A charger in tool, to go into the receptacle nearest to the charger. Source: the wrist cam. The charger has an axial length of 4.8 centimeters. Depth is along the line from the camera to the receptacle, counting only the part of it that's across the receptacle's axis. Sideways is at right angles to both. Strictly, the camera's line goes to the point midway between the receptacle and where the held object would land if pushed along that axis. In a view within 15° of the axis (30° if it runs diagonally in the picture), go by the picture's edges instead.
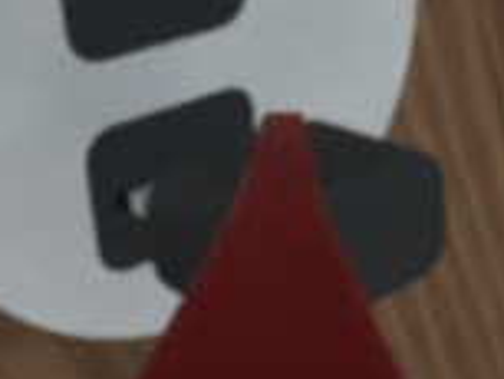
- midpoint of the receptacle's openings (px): (178, 179)
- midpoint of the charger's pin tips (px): (193, 177)
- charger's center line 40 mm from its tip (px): (325, 236)
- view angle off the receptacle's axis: 40°
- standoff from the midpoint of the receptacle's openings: 10 mm
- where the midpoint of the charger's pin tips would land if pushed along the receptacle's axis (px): (165, 161)
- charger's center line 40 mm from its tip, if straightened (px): (327, 257)

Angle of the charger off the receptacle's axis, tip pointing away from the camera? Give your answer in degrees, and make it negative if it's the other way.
4

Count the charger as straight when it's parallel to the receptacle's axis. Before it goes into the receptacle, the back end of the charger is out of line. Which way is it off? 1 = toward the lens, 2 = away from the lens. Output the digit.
1

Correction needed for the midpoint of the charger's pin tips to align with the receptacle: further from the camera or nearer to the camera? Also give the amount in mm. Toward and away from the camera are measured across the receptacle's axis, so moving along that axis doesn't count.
further, 5 mm

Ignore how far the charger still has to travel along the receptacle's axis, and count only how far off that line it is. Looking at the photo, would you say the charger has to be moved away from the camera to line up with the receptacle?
Yes
